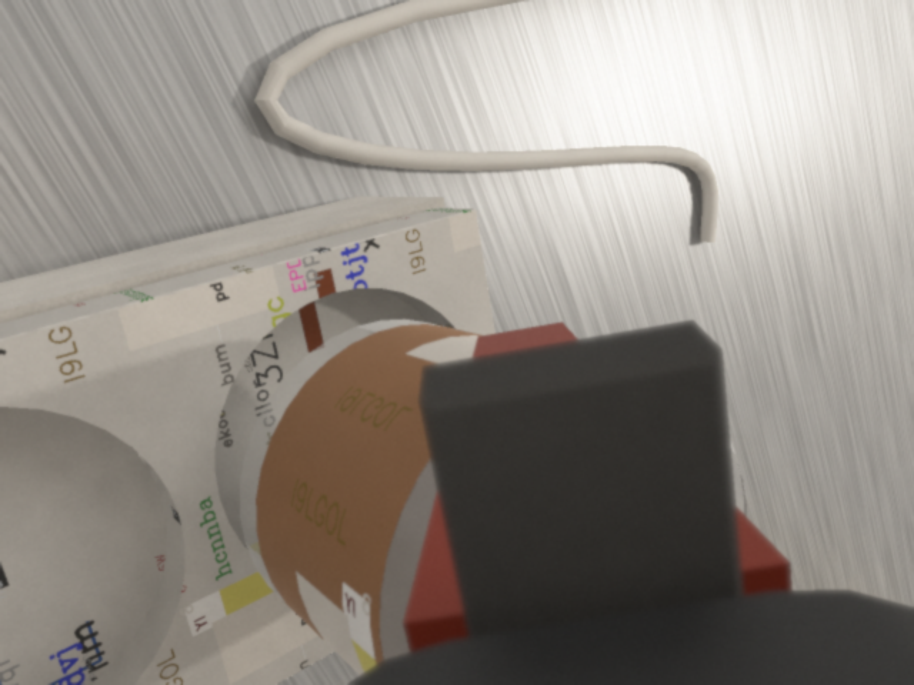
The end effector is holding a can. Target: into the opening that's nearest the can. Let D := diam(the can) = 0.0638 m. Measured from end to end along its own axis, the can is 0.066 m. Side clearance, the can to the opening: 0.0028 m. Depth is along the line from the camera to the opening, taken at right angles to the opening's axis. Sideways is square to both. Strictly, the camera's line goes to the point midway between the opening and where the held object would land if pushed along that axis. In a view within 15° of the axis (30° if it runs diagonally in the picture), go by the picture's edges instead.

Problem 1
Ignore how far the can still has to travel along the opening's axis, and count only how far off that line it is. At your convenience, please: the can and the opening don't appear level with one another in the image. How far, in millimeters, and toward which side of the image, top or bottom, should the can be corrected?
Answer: Toward the top, 4.1 mm

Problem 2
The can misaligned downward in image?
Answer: Yes

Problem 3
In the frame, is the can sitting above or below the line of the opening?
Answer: Below

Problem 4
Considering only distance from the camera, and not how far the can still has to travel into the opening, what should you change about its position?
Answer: Move it farther from the camera

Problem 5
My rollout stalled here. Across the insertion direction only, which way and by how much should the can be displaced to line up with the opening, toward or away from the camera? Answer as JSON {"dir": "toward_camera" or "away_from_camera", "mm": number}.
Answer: {"dir": "away_from_camera", "mm": 3.9}
